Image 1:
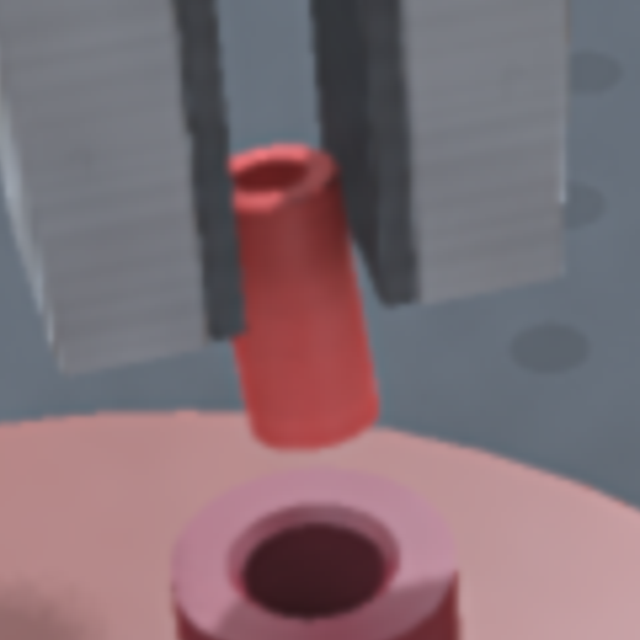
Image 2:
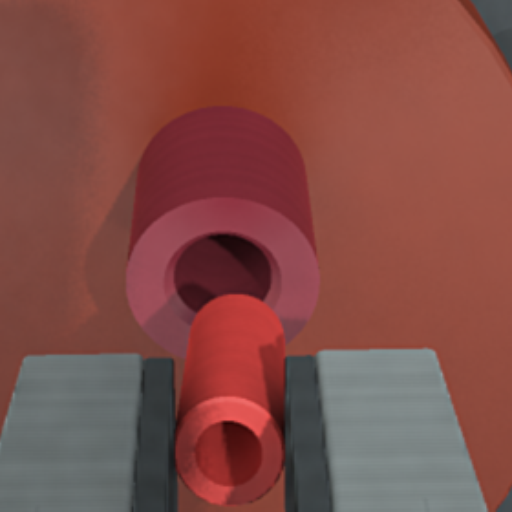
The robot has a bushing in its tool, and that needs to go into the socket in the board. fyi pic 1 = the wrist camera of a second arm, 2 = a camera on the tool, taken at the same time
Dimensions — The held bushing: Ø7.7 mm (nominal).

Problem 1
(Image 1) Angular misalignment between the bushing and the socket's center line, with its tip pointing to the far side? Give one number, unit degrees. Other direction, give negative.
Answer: -11

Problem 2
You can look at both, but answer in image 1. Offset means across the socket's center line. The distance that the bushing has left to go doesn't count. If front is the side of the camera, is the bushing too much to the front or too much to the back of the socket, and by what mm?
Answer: Too much to the back, 1.7 mm.

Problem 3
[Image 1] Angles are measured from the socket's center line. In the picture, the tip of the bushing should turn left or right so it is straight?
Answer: left

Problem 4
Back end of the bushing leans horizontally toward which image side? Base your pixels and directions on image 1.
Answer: Left
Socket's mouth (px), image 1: (313, 560)
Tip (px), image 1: (314, 417)
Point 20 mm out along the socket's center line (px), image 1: (290, 298)
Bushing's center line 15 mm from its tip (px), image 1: (272, 189)
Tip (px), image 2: (236, 340)
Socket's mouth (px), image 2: (222, 283)
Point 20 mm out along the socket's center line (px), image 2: (224, 455)
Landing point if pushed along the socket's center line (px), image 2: (235, 267)
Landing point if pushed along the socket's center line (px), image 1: (324, 540)

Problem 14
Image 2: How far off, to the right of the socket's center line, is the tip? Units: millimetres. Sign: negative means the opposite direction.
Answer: 1.1

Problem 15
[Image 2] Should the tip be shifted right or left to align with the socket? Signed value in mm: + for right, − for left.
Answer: -1.1
